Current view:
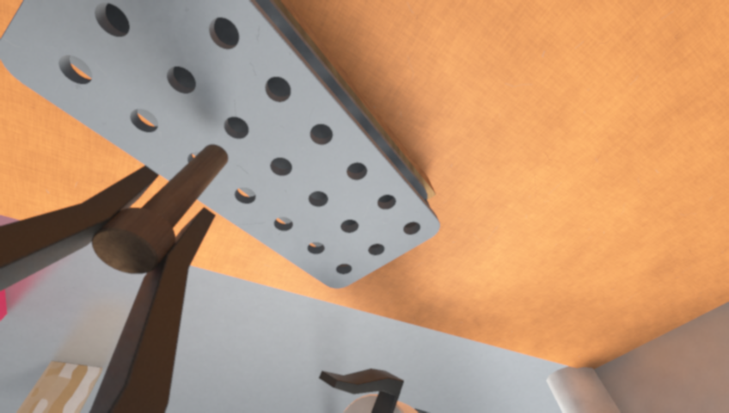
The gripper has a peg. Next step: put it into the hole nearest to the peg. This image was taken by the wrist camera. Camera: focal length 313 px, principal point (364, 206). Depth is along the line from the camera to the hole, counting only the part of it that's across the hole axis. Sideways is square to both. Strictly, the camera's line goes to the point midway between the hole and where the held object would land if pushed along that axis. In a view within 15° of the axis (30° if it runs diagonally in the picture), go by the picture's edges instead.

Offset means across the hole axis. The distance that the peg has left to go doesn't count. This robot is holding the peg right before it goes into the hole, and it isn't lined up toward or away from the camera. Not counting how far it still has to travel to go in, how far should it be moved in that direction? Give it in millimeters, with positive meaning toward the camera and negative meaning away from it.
+8.4 mm
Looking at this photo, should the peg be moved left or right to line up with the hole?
It should be moved right.
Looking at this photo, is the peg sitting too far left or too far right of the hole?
It's sitting too far left.
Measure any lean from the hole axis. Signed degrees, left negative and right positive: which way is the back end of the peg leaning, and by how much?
-7°
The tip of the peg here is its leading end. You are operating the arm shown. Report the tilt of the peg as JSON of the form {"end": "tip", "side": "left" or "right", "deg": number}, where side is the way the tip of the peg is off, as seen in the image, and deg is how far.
{"end": "tip", "side": "right", "deg": 7}
